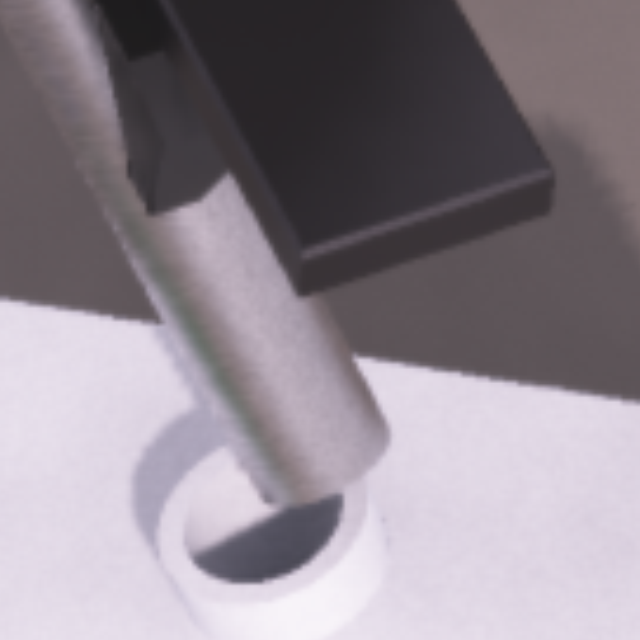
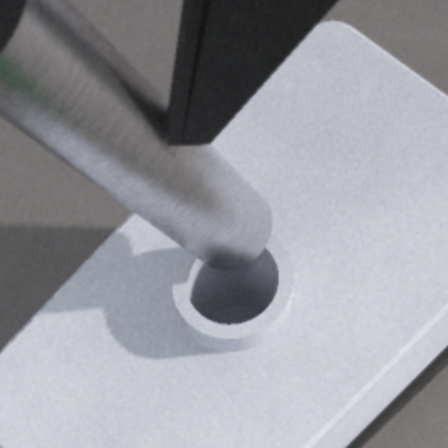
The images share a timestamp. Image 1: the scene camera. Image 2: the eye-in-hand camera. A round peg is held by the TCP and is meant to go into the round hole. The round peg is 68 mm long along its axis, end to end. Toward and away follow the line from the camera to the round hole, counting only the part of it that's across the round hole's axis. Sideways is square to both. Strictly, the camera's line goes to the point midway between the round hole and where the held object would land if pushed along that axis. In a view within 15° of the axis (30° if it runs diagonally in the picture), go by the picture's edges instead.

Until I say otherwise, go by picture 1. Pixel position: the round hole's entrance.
(262, 517)

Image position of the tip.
(324, 460)

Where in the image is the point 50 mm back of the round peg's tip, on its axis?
(84, 12)

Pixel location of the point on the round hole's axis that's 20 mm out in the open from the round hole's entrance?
(199, 382)

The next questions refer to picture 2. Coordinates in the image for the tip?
(232, 230)

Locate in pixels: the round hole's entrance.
(232, 280)

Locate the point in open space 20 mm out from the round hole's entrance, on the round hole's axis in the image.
(227, 229)

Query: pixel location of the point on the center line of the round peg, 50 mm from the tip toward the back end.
(69, 90)

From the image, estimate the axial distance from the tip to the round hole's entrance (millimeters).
3.6 mm

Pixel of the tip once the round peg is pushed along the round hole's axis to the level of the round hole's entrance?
(233, 239)

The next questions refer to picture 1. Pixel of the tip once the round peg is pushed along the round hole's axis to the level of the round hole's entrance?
(334, 484)

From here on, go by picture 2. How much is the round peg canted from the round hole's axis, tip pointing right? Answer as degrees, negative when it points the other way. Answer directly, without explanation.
21

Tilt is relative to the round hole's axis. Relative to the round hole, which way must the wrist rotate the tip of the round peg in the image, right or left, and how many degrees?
Left, 21 degrees

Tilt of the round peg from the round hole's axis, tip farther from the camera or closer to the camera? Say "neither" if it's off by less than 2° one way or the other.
neither

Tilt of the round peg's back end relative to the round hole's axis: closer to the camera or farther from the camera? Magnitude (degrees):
Closer, 1°

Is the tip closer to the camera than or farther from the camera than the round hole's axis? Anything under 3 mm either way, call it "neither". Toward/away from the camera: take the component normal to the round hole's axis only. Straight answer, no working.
Farther

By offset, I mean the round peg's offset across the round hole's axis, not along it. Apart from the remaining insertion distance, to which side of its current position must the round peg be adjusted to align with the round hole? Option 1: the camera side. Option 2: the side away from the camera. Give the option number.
1
